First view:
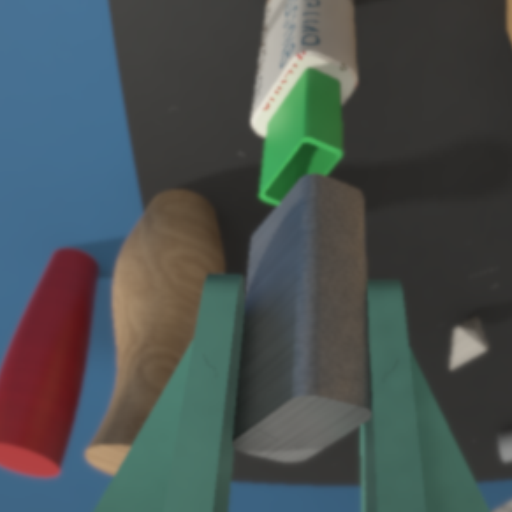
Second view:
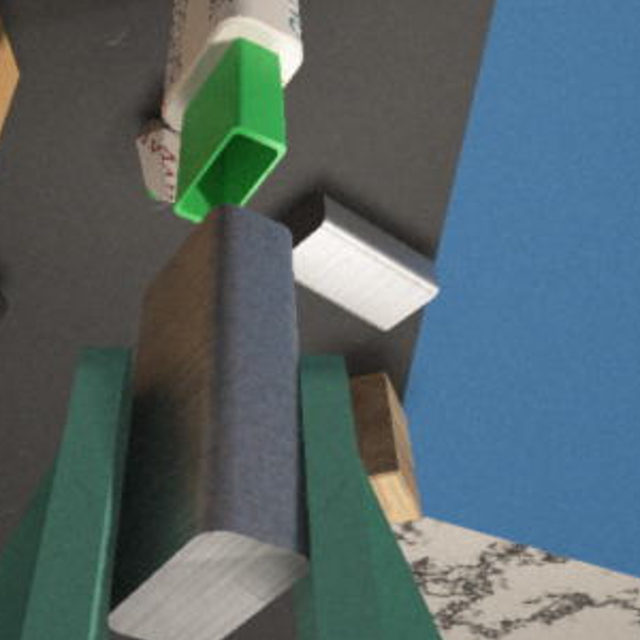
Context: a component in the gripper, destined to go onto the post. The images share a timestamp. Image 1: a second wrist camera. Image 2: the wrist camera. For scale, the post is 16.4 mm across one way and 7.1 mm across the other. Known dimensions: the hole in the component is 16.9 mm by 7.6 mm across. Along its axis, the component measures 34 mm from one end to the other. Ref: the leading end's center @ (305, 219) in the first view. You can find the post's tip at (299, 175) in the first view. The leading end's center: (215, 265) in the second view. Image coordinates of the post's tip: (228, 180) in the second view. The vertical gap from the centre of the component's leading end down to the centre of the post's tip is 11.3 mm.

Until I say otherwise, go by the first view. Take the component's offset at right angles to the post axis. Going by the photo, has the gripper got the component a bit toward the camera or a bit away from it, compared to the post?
A bit toward the camera, 2.3 mm.
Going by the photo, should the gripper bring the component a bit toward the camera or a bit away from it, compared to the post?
A bit away from the camera, 2.3 mm.
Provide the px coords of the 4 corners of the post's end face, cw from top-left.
(305, 135), (344, 152), (295, 212), (257, 197)
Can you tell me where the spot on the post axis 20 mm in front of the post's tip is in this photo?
(295, 274)
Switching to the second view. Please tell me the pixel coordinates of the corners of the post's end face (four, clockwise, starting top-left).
(236, 123), (289, 147), (221, 232), (171, 211)
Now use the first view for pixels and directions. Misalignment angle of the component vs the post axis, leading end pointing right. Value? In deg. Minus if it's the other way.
0
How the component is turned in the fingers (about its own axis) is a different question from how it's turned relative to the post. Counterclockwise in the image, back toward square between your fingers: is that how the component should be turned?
Yes
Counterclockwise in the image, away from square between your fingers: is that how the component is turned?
No
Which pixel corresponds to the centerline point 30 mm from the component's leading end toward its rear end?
(299, 400)
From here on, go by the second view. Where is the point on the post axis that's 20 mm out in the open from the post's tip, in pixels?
(225, 316)
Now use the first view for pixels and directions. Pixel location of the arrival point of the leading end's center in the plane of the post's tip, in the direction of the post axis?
(307, 166)
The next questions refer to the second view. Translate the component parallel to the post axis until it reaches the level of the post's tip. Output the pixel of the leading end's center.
(218, 194)
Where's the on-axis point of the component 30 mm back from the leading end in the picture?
(206, 540)
